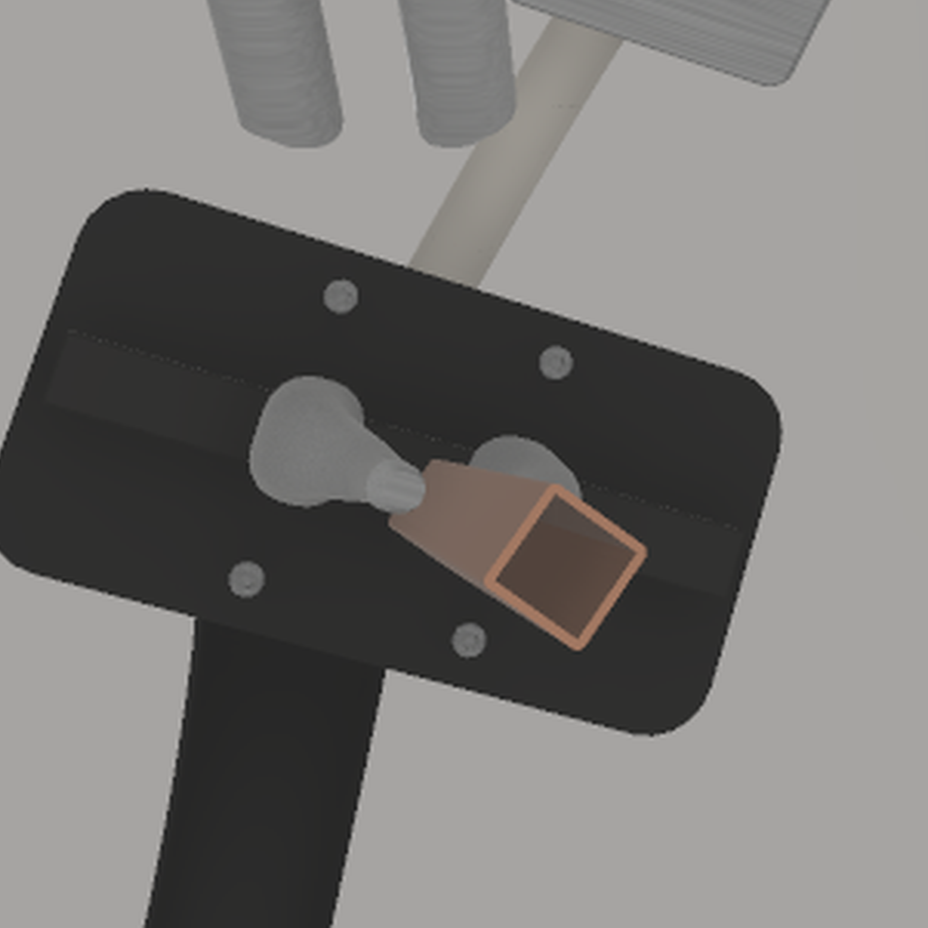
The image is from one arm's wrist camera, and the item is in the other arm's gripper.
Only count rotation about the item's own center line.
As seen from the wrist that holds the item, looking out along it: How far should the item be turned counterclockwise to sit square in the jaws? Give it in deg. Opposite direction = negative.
-19
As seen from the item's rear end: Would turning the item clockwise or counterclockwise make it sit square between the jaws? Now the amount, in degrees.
clockwise, 19 degrees
